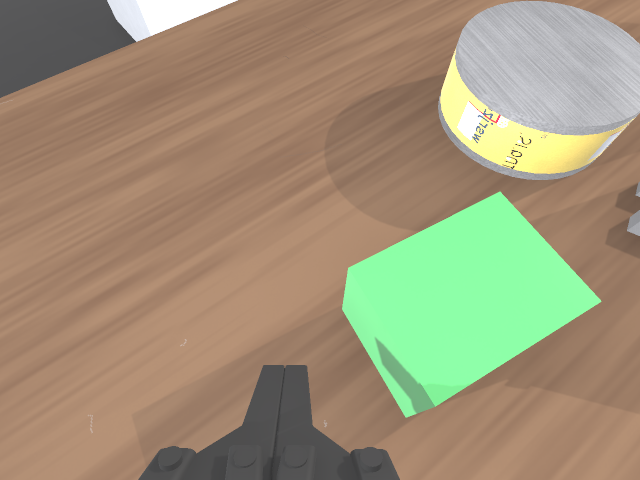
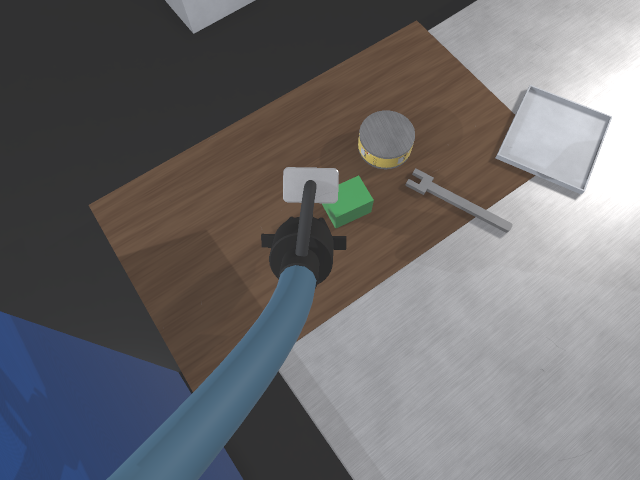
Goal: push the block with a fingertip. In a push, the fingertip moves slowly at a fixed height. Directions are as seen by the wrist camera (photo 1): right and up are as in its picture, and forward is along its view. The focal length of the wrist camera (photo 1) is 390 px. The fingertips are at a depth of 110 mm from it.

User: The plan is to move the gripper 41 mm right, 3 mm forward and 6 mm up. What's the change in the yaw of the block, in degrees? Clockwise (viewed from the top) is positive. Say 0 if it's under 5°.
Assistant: -12

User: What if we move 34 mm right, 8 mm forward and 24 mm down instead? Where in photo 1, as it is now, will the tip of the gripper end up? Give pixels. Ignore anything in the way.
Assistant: [399, 453]

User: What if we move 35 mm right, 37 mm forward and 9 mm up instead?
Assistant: [386, 323]

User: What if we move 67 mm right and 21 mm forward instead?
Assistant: [489, 360]
